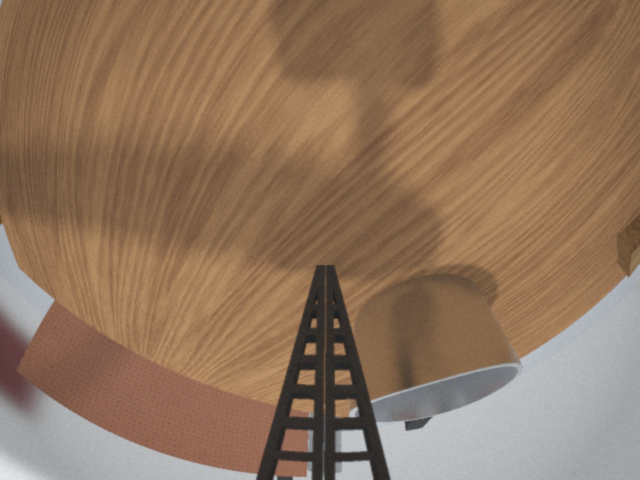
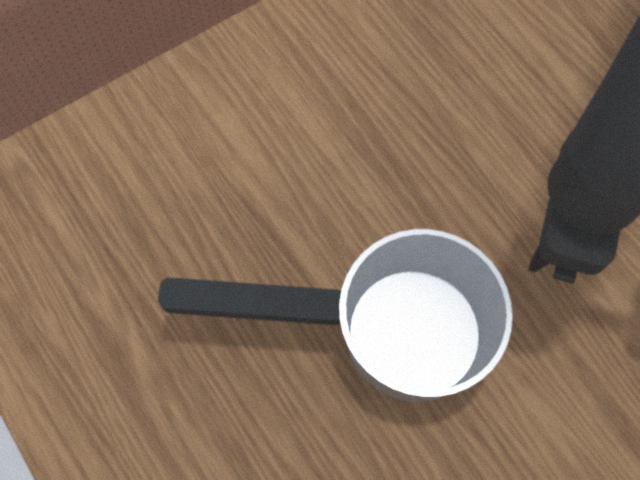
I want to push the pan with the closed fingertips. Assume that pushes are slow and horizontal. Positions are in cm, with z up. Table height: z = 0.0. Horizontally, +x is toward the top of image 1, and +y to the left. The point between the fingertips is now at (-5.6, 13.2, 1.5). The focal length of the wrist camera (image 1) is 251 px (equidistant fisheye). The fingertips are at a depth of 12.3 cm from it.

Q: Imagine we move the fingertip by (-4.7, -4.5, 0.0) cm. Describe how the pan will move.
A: It slides along with almost no turn.

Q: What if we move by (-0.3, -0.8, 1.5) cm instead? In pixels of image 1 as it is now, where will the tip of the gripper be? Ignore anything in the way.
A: (342, 297)

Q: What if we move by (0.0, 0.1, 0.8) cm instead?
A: (323, 281)

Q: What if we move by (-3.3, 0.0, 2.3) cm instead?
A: (324, 341)

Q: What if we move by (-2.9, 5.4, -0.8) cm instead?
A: (236, 289)

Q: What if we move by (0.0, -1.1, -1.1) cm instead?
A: (346, 253)
